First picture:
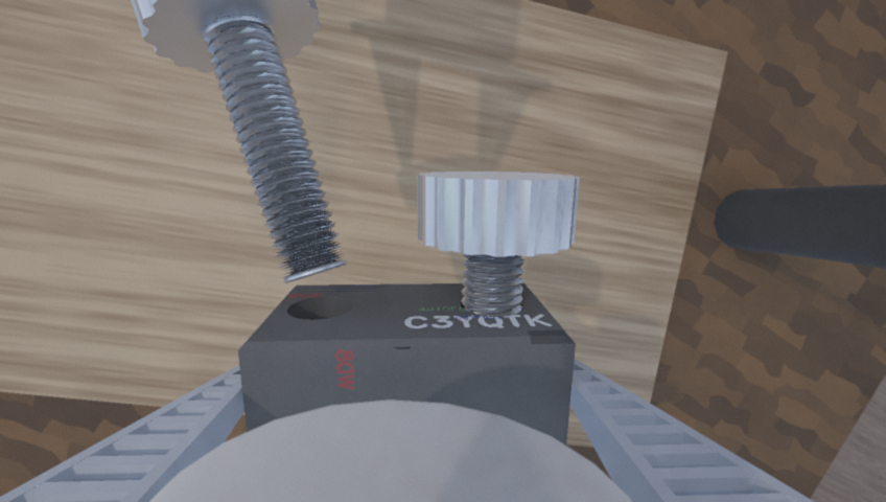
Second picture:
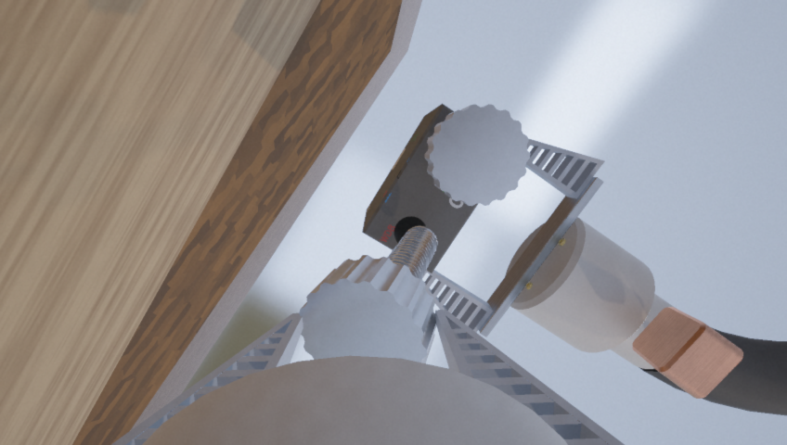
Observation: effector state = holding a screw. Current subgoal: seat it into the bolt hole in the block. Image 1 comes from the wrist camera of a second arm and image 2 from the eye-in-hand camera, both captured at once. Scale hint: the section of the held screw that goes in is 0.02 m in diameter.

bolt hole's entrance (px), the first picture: [320, 307]
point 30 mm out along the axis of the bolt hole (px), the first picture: [315, 213]
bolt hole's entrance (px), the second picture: [410, 232]

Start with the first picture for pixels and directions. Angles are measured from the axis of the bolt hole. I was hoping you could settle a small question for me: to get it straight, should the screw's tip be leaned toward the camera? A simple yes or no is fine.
No

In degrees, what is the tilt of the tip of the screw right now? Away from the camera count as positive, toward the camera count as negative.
-16°

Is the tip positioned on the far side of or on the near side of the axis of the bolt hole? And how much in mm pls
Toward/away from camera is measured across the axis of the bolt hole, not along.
near side, 5 mm
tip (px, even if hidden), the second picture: [421, 241]
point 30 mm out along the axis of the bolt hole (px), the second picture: [415, 245]
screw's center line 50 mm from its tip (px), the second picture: [395, 282]
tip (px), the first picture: [317, 273]
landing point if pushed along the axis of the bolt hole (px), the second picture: [418, 236]
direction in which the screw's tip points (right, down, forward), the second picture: [0.30, -0.32, 0.90]

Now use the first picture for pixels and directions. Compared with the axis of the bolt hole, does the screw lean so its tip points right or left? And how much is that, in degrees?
right, 14 degrees

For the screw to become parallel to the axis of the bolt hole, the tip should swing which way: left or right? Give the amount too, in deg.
left, 14 degrees
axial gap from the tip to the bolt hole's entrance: 13 mm
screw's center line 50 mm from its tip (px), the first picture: [264, 112]
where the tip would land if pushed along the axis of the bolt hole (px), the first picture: [319, 313]

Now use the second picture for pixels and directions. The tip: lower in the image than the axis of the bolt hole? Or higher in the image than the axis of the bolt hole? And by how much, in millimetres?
lower, 2 mm
